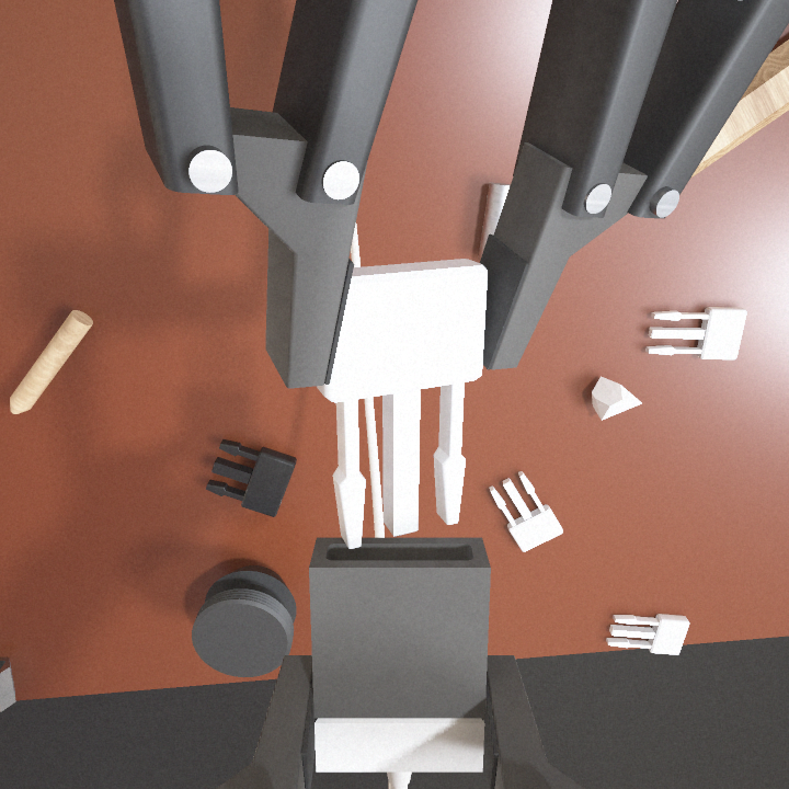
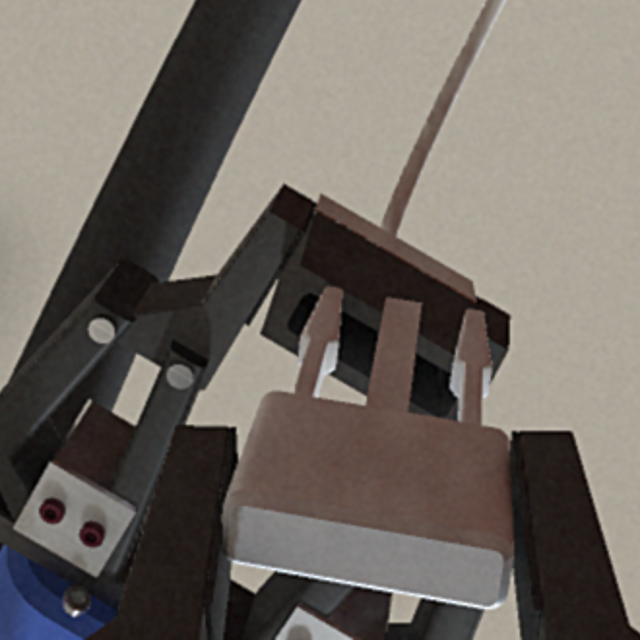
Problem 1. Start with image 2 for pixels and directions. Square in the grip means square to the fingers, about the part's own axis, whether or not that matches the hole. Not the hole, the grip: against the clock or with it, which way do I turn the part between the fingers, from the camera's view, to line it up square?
against

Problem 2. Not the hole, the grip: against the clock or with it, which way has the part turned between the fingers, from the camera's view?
with

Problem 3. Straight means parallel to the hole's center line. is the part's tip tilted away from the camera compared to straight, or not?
no

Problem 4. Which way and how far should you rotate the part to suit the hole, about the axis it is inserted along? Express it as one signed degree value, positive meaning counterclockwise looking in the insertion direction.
-23°

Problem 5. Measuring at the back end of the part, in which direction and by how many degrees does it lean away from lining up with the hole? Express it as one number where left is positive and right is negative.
+4°

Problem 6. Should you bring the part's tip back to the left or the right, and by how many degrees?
The left, 4°

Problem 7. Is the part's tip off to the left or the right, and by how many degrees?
The right, 4°

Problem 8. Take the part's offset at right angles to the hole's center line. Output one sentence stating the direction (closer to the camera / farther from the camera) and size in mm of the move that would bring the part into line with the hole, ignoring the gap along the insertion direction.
Move it 6.2 mm farther from the camera.

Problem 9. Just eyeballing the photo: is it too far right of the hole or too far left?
It's too far right.

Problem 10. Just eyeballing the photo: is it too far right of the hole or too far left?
It's too far right.
